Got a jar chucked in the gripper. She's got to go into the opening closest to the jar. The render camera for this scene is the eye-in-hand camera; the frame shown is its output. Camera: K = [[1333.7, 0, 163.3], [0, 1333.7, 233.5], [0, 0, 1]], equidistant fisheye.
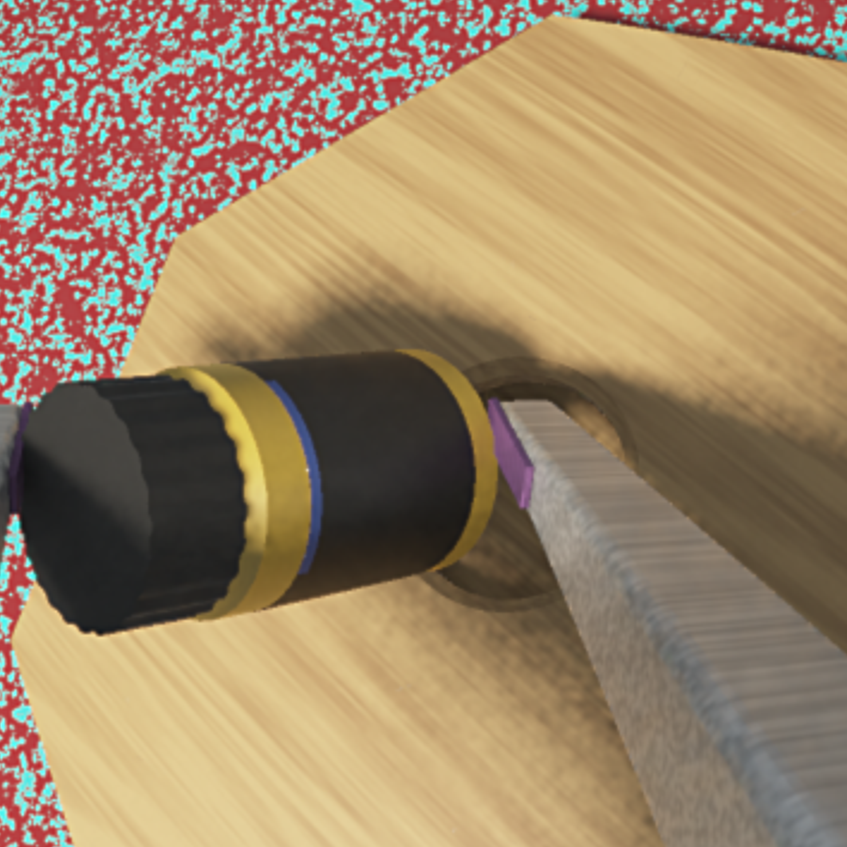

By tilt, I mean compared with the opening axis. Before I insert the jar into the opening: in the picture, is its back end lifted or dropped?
Dropped

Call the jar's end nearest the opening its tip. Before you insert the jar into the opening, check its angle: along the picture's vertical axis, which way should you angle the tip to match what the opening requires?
Down

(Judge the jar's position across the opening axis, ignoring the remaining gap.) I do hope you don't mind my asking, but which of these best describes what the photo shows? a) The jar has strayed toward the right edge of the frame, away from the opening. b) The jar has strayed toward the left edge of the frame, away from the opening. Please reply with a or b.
b

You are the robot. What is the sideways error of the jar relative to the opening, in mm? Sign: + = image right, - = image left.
-8.6 mm

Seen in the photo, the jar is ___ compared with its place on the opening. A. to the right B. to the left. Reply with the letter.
B

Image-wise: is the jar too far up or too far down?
Too far up

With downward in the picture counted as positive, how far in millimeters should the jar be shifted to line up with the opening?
+1.6 mm

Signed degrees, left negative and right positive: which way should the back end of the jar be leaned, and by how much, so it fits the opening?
+30°

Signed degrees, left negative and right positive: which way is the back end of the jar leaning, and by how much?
-30°

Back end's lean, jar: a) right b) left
b
